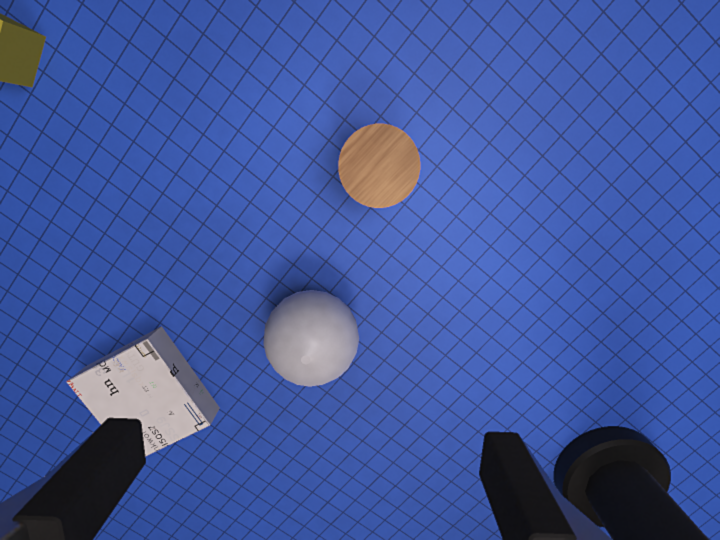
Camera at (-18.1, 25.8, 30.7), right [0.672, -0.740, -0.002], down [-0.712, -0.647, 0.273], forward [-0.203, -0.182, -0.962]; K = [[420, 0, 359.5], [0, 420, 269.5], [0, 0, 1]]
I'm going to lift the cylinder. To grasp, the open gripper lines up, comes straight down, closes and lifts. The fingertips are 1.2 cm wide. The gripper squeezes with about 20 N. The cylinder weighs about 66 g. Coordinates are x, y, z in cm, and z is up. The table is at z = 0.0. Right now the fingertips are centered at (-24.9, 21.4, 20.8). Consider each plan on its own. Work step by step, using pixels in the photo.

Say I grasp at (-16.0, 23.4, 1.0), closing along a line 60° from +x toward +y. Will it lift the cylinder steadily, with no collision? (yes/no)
Open fingertips: (388, 80) and (425, 217)
Their height above the table: 1.0 cm
Way in: clear.
The fingers overlap it by 5.9 cm from their tips.
They only catch its edge, so the first finger pushes it aside.
Answer: no

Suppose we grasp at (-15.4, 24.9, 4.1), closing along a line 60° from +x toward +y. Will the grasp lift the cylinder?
Open fingertips: (380, 43) and (423, 202)
Their height above the table: 4.1 cm
Way in: clear.
The fingers overlap it by 2.8 cm from their tips.
They meet a corner or a slope.
That's too steep for friction to hold.
Answer: No.

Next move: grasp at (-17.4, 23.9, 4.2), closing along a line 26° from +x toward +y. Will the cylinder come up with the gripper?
Open fingertips: (368, 236) and (415, 84)
Their height above the table: 4.2 cm
Way in: clear.
The fingers overlap it by 2.7 cm from their tips.
Width at the pads: 4.4 cm
Once gripped, the pads press on it about 5° from head-on.
Weight: about 66 g
Center of mass: (377, 164), 0.8 cm horizontally from the middle of where it's gripped
The pads can hold that.
Answer: Yes.

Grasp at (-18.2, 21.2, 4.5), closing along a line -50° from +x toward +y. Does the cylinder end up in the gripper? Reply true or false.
Open fingertips: (338, 200) and (489, 206)
Their height above the table: 4.5 cm
Way in: clear.
The fingers overlap it by 2.4 cm from their tips.
They only catch its edge, so the first finger pushes it aside.
Answer: false

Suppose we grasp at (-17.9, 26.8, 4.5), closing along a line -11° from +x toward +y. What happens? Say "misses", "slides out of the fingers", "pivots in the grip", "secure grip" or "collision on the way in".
Open fingertips: (289, 184) and (415, 85)
Their height above the table: 4.5 cm
Way in: clear.
The fingers overlap it by 2.4 cm from their tips.
They meet a corner or a slope.
That's too steep for friction to hold.
Answer: slides out of the fingers

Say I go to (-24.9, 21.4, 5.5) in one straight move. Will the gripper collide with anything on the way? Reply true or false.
Path of the gripper's tip: (313, 447) to (339, 282)
Height above the table: 20.8 cm to 5.5 cm
Nothing is in the way.
Answer: false
